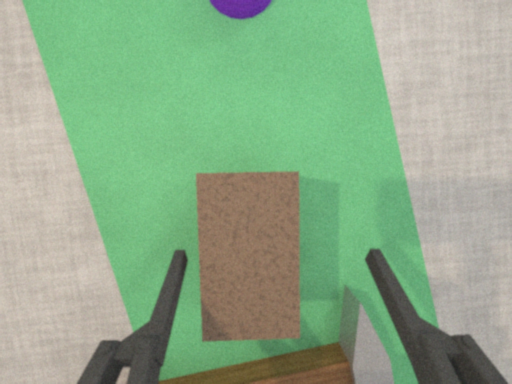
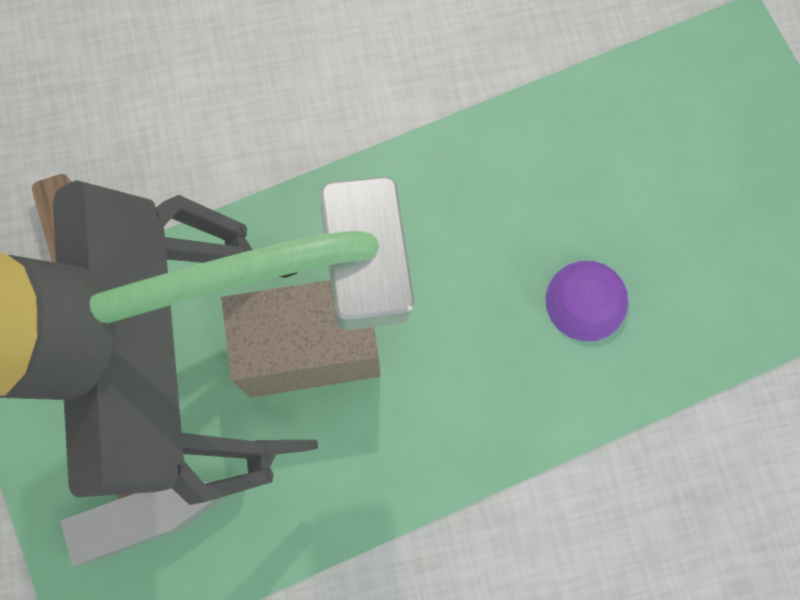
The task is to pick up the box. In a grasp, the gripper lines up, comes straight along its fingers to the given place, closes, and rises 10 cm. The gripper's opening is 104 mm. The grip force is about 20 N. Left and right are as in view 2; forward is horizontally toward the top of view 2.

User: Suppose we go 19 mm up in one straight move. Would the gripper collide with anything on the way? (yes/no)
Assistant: no
